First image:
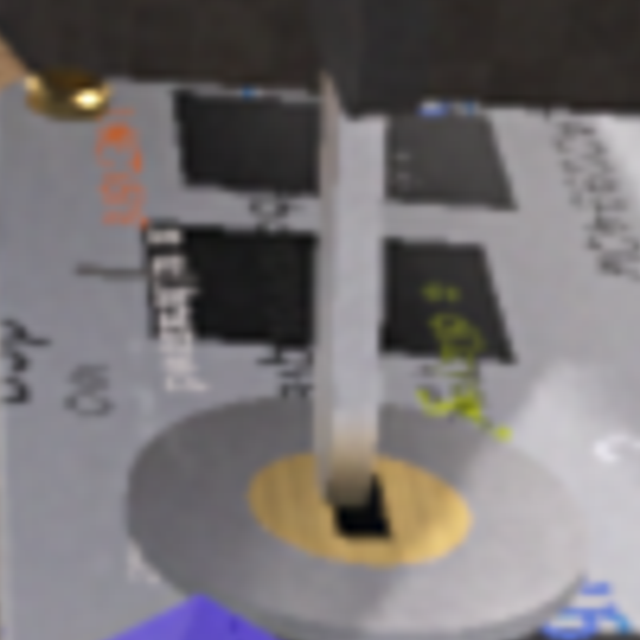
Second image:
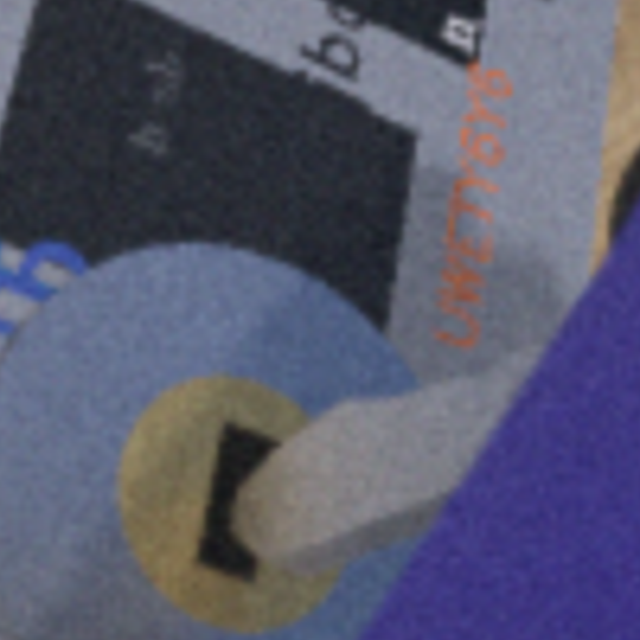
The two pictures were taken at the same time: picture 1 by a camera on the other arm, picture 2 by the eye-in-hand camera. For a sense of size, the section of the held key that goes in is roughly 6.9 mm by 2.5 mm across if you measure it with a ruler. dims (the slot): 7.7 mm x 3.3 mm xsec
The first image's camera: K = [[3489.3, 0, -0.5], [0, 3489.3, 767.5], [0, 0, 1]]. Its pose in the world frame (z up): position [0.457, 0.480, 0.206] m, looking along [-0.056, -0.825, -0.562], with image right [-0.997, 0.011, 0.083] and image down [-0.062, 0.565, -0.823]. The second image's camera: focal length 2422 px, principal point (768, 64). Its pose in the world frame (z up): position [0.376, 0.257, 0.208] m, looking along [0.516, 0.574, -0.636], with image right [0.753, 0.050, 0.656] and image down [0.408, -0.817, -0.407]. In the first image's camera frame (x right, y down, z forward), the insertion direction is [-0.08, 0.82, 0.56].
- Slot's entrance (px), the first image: (358, 507)
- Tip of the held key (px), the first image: (342, 496)
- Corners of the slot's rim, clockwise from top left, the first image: (324, 472), (380, 476), (393, 543), (336, 539)
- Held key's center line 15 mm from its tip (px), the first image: (351, 260)
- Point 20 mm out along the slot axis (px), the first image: (410, 189)
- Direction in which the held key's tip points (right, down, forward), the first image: [0.02, 0.83, 0.56]
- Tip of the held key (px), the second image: (255, 517)
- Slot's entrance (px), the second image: (238, 501)
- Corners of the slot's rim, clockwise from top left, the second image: (222, 419), (280, 441), (254, 585), (194, 564)
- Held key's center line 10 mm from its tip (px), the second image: (387, 463)
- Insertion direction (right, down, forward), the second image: [-0.66, 0.41, 0.64]
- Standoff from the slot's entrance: 0.3 mm
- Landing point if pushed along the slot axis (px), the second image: (252, 519)
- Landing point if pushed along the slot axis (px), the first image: (341, 500)

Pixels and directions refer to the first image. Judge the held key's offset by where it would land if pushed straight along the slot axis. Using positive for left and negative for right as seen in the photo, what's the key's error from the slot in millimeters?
+1.0 mm

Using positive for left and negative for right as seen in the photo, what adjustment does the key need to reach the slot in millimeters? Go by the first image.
-1.0 mm

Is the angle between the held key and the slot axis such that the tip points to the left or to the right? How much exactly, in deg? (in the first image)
6° right

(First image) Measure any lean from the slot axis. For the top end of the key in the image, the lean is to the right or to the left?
left

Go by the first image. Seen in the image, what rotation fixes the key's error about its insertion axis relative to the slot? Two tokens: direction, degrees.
clockwise 4

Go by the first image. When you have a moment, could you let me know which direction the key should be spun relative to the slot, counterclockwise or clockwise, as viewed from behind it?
Clockwise

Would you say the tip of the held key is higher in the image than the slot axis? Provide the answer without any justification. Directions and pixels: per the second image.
No

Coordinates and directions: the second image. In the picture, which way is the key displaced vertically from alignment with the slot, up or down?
Down
